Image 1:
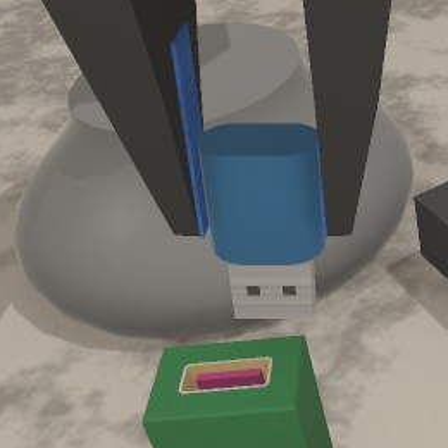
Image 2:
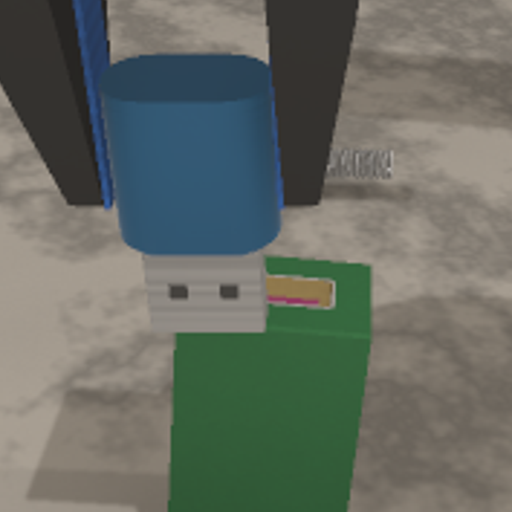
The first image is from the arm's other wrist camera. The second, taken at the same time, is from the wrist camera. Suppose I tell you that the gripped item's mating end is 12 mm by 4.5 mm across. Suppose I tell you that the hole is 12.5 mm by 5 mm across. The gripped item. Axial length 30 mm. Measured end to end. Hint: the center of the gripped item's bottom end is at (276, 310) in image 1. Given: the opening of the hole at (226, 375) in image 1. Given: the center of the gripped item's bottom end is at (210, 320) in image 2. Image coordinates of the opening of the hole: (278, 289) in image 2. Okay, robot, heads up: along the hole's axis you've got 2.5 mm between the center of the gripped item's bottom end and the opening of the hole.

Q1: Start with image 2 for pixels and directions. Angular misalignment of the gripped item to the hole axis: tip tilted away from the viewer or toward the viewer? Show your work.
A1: If it were straight, the gripped item would be seen about 52° from end-on
It's seen about 50° from end-on
Its back end leans 52 - 50 = 2° toward the viewer, so its tip points away from the viewer
Answer: away
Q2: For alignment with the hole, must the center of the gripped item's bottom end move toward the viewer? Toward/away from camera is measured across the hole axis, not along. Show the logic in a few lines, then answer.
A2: Image 2: tip at (210, 320), hole at (278, 289)
Image 1: tip at (276, 310), hole at (226, 375)
Let g be the gap along the axis, d the offset away from image 2's camera, and s the offset to the right in image 2
s ≈ -7.3 mm
In image 2 it looks -3.8 mm out along the axis: 0.81 g + 0.59 d + 0.02 s = -3.8
In image 1 it looks 6.5 mm out along the axis: 0.72 g - 0.66 d + 0.23 s = 6.5
Solving: g = 2.5 mm, d = -9.6 mm
Answer: no
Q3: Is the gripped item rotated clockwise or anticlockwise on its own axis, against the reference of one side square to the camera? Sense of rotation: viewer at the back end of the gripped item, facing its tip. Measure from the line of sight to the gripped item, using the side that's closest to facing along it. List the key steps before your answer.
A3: Across its tip, its midline runs from (155, 320) to (266, 320)
Square to the camera, that would run from (154, 327) to (266, 313)
So it's rolled about 11° clockwise
Answer: clockwise
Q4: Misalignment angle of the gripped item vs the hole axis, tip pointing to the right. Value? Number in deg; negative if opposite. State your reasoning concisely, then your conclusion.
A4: Tip at (210, 320)
20 mm back along its center line: (195, 164)
If it were straight, that would be at (220, 160)
The difference has a component of 23.9 px to the left
At about 10.19 px/mm, that's 23.9 / 10.19 = 2.3 mm
Its back end leans asin(2.3 / 20) = 7° that way, so its tip points to the right
Answer: 7
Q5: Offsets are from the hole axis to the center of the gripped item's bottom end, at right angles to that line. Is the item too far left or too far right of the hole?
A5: left
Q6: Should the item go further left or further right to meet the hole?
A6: right
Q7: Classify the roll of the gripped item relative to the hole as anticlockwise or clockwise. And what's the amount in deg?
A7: 0°
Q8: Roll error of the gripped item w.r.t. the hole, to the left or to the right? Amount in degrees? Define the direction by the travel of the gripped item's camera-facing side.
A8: 0°
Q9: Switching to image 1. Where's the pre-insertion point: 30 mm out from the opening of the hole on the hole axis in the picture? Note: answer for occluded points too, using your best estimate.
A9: (170, 210)
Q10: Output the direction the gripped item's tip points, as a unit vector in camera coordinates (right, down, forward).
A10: [0.00, 0.85, 0.53]
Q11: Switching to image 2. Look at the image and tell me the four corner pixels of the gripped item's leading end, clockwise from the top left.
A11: (158, 306), (268, 306), (264, 334), (151, 334)
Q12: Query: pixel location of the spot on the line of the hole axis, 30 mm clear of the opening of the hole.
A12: (299, 56)
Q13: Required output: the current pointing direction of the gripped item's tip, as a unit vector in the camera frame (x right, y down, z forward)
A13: [0.00, 0.85, 0.53]
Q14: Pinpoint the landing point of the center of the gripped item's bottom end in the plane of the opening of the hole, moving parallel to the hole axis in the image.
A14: (209, 339)
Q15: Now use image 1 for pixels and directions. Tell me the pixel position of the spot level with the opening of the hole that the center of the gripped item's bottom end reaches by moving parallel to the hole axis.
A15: (279, 322)
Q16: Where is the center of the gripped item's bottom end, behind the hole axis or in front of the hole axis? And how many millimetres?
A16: behind, 7.3 mm
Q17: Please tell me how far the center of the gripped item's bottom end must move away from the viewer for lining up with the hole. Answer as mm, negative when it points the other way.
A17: -7.3
